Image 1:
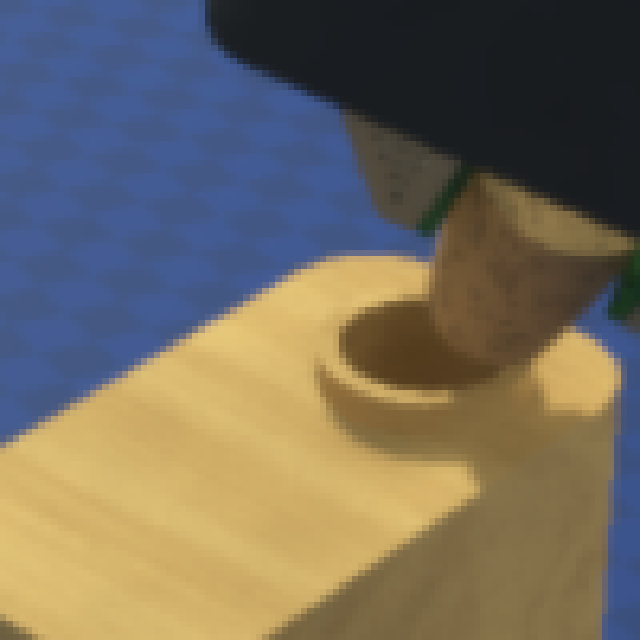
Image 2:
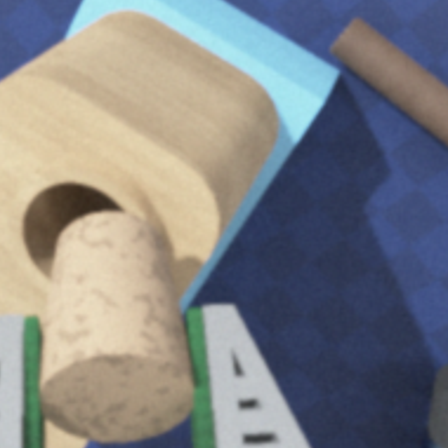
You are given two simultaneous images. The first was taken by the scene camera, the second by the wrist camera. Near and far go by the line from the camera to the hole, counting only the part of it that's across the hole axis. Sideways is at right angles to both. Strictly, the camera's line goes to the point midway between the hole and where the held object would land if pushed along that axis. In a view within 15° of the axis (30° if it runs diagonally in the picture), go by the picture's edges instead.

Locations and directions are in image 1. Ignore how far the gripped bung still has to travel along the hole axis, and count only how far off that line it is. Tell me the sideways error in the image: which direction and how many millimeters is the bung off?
Right, 7 mm

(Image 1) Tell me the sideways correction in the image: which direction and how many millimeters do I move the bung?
Left, 7 mm

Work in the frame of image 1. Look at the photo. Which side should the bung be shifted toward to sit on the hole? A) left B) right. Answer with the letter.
A

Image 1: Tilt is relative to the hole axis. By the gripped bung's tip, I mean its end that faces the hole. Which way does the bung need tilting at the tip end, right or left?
Right

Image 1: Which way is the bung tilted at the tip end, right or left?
Left

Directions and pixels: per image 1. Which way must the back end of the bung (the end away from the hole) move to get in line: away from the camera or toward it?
Away from the camera
